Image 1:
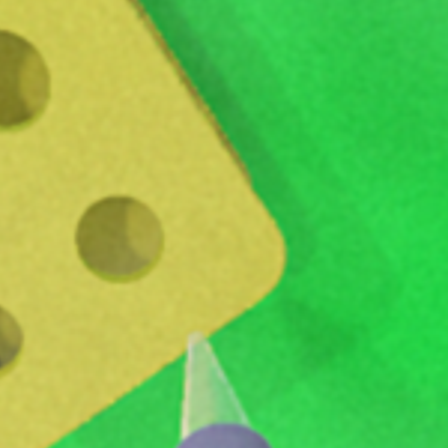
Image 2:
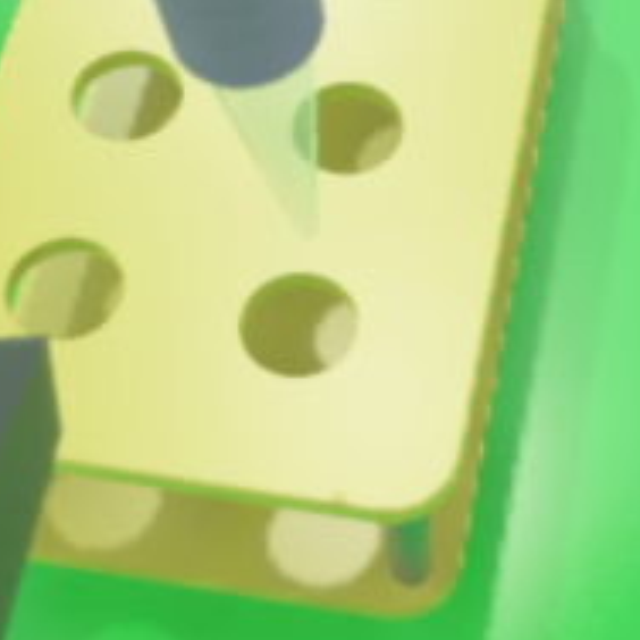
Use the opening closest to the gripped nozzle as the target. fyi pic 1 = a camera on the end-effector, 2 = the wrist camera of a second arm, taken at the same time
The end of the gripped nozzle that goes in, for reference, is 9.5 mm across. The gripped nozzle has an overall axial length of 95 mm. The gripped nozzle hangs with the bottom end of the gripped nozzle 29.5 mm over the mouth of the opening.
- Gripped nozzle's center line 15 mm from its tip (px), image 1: [209, 398]
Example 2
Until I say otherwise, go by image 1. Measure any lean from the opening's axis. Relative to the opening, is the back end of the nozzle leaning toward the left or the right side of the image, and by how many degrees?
Toward the left side, 3 degrees
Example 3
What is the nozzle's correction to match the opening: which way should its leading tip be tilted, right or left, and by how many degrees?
Left, 3 degrees
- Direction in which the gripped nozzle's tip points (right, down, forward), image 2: [0.04, 0.47, 0.88]
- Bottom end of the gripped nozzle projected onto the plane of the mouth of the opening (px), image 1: [168, 253]
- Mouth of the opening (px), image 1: [120, 240]
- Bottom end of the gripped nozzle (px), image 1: [196, 338]
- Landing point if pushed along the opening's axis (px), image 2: [330, 377]
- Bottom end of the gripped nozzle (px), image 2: [308, 230]
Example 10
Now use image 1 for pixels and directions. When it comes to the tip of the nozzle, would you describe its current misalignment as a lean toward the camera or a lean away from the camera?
Toward
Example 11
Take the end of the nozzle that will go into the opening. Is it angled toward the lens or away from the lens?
Toward the lens
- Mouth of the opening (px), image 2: [298, 324]
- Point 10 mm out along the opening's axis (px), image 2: [290, 277]
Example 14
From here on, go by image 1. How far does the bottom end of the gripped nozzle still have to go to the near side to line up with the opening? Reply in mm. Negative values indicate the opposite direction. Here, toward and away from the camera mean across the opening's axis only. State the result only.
+4
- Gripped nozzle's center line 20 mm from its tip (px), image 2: [270, 103]
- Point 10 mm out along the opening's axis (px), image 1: [126, 266]
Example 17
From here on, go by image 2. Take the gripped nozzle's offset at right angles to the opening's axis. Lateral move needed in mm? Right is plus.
-2 mm
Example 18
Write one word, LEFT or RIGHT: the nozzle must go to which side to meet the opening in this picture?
LEFT
